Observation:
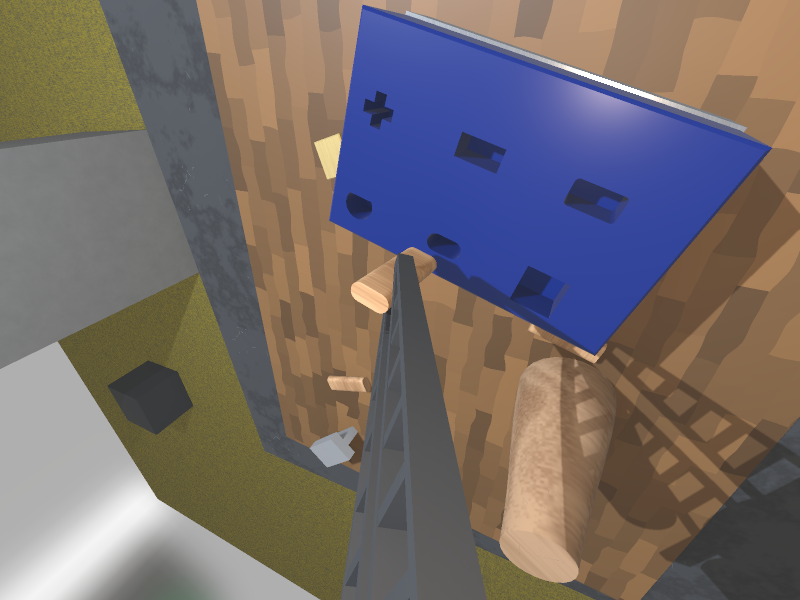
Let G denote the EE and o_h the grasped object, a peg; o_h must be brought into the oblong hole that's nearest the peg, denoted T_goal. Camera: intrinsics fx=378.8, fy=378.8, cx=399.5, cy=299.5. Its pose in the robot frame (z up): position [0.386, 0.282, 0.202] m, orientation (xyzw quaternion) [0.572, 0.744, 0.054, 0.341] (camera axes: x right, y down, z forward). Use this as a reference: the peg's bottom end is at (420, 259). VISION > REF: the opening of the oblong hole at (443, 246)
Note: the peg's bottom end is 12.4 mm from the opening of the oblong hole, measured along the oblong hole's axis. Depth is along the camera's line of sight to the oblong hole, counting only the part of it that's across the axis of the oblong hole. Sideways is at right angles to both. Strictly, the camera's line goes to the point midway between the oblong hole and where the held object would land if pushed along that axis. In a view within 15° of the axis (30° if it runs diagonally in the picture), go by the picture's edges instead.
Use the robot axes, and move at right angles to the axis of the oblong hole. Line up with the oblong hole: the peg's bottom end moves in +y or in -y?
+y

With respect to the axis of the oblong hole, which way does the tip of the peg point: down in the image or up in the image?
Down

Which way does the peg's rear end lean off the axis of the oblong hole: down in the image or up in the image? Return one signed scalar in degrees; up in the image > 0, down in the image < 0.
4

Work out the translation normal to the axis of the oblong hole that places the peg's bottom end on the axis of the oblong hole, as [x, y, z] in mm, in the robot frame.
[-3.2, 5.2, 0.0]

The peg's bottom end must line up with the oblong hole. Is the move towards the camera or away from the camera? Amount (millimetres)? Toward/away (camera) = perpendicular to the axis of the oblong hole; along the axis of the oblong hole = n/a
Towards, 5.4 mm

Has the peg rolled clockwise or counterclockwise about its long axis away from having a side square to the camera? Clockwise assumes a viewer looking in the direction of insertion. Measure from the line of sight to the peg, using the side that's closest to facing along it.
Counterclockwise

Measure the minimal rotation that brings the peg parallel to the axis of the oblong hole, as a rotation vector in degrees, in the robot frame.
[-1, 5, 0]

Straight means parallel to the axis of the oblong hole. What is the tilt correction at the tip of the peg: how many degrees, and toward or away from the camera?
3° toward the camera

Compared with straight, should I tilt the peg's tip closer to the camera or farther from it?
Closer to the camera.

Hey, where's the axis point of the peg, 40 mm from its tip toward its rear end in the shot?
(372, 295)

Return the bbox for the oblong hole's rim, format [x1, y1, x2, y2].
[427, 233, 460, 259]

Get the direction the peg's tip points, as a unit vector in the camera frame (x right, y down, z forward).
[0.46, -0.39, 0.80]

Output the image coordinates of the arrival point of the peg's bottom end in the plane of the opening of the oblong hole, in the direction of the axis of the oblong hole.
(431, 249)
